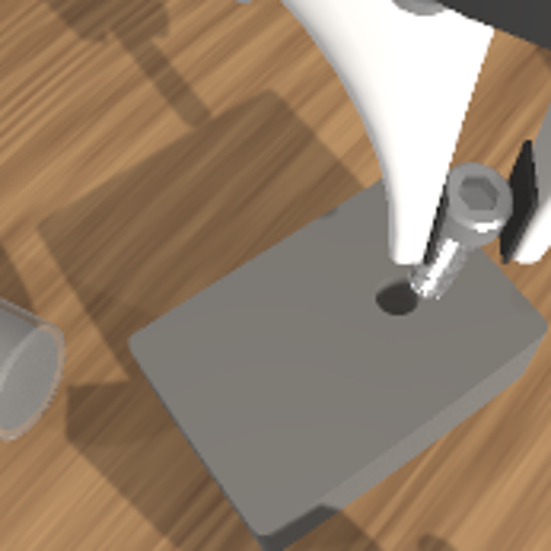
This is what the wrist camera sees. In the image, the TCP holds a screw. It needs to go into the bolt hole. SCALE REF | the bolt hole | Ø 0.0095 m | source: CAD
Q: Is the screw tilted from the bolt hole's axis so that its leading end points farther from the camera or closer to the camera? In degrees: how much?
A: farther, 2 degrees
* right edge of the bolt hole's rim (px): x=419, y=299
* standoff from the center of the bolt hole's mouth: 16.1 mm

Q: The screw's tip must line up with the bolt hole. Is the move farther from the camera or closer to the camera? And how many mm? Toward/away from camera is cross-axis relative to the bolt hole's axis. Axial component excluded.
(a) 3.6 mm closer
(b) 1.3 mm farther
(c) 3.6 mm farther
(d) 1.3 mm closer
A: c
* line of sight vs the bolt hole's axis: 26 degrees
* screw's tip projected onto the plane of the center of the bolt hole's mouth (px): x=420, y=315

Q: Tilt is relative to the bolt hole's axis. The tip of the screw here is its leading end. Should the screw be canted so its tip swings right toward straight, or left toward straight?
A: Right
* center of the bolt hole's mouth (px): x=397, y=295
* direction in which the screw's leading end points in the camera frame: [-0.13, 0.40, 0.91]
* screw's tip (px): x=428, y=280

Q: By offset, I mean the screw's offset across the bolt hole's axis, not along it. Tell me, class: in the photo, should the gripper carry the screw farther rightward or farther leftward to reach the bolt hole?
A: It should carry it farther leftward.

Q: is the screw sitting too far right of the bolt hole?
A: yes
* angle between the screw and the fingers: 9 degrees
